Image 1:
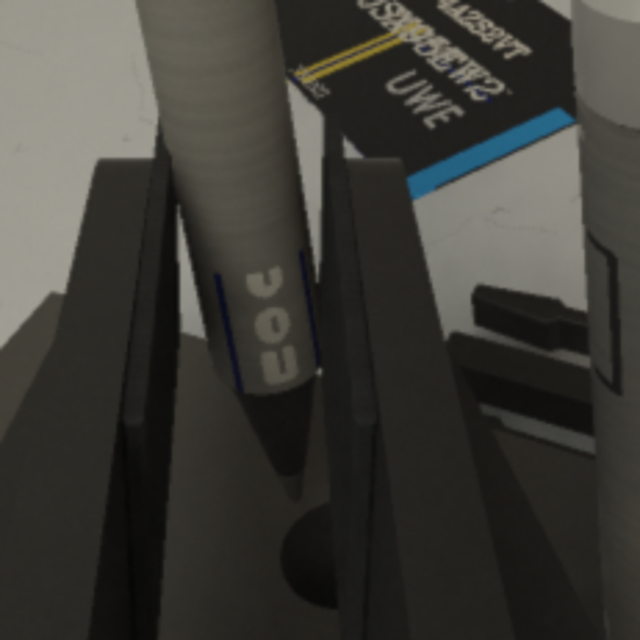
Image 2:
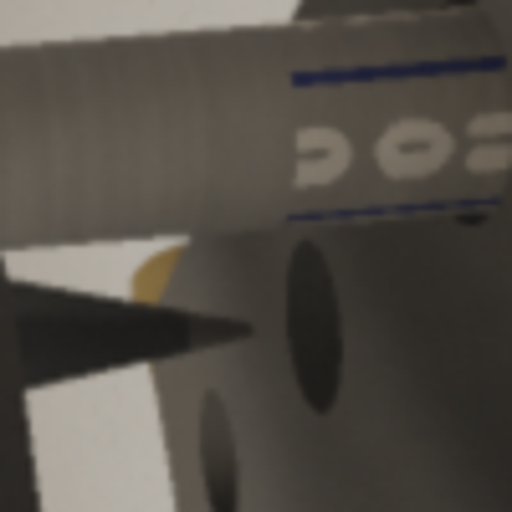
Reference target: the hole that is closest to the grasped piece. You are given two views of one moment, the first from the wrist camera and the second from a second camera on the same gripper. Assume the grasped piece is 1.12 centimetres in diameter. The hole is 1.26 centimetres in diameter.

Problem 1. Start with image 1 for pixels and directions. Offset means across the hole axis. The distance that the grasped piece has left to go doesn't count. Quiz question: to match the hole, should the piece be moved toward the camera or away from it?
Toward it
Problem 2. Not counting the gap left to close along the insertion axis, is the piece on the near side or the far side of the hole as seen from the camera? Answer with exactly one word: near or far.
far
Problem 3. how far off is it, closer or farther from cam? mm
farther, 6 mm
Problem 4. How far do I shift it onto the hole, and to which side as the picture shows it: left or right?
3 mm to the right
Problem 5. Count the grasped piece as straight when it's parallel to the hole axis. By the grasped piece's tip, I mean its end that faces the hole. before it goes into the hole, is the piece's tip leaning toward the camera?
yes
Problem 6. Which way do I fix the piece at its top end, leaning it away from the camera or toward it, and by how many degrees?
Toward the camera, 3°
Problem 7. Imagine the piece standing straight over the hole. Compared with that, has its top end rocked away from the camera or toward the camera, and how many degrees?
Away from the camera, 3 degrees.
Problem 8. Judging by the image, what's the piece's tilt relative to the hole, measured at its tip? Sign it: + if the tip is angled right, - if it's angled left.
-2°
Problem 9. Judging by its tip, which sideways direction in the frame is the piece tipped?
Left
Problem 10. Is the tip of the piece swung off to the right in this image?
No.
